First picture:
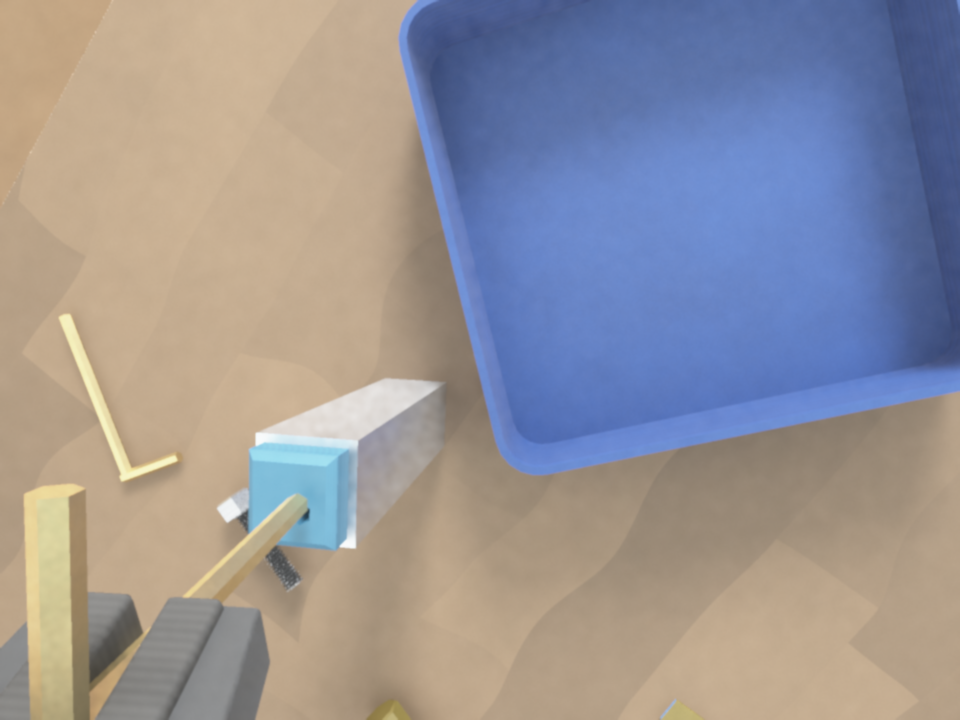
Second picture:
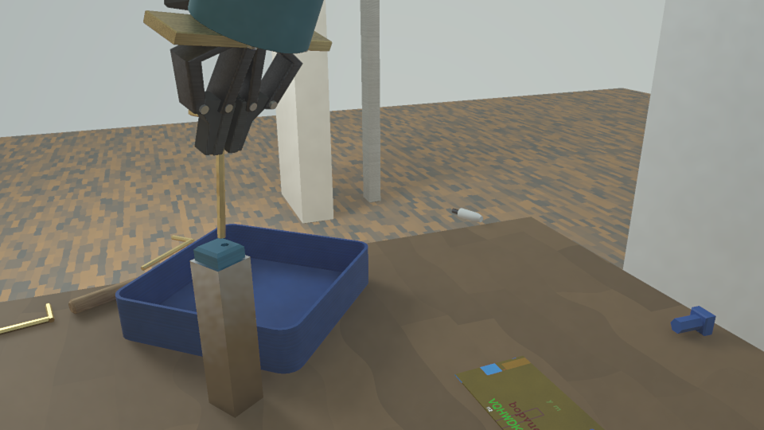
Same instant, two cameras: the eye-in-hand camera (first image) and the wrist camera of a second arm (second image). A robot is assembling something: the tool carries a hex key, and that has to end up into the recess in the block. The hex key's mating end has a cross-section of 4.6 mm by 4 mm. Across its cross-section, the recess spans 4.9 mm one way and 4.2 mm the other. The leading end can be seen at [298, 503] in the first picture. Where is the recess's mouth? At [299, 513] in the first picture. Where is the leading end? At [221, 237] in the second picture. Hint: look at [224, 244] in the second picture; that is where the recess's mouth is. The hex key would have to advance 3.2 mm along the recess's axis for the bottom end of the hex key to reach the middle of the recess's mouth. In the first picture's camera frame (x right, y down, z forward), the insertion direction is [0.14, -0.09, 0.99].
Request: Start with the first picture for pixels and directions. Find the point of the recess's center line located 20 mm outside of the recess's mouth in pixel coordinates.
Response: [251, 552]

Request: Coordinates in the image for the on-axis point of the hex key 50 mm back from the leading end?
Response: [165, 637]

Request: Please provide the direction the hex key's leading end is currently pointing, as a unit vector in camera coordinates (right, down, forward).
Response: [0.03, -0.10, 0.99]

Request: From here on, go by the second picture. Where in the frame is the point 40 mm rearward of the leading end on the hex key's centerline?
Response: [220, 168]

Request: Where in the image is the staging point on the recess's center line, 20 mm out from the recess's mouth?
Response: [221, 211]

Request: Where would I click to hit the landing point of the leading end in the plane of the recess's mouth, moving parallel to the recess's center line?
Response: [222, 242]

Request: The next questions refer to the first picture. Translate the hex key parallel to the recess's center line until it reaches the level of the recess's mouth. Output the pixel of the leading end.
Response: [304, 498]

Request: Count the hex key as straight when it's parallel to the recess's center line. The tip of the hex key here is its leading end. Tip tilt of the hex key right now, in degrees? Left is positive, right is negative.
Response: +6.3°

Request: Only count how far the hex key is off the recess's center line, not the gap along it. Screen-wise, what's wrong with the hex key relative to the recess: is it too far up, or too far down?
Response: It's too far up on the screen.

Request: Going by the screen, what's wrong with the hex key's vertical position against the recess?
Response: It's high

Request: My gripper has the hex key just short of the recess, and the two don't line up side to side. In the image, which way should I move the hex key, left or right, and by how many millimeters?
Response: Left, 1.1 mm

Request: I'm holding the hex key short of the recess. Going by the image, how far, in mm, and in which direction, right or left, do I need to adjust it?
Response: 1.1 mm, left

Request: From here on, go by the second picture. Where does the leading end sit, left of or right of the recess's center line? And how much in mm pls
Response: Left, 1.2 mm

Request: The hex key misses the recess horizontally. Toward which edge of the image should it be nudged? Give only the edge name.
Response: right
